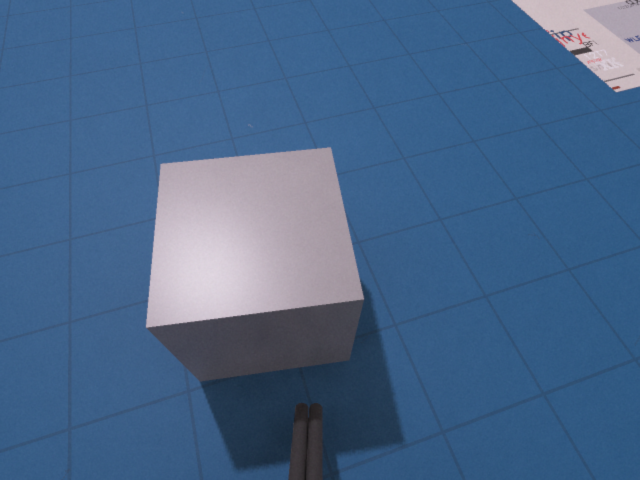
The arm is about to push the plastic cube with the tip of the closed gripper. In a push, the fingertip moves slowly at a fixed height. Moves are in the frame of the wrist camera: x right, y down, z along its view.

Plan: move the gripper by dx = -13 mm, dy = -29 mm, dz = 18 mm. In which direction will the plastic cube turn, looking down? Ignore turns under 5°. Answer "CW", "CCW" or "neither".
neither

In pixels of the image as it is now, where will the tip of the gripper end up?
[278, 326]

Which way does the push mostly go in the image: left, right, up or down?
up

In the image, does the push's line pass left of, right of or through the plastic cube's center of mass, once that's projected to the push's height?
Through it

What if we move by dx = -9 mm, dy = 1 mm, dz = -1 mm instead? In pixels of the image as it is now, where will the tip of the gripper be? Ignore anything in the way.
[283, 424]

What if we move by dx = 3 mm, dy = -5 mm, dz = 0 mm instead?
[318, 405]
